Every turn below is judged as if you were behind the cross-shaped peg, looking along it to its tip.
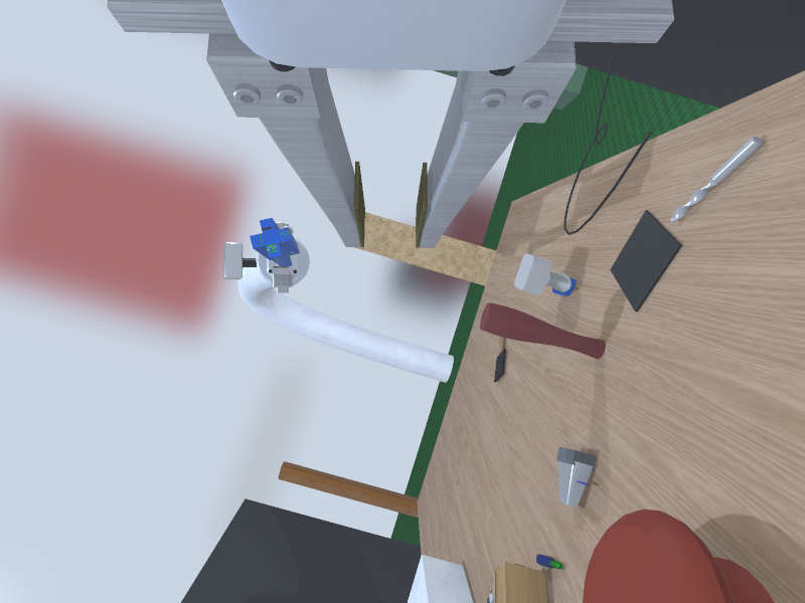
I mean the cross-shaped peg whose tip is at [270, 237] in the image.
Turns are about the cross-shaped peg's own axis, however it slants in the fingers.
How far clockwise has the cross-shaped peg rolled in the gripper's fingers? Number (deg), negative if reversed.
14
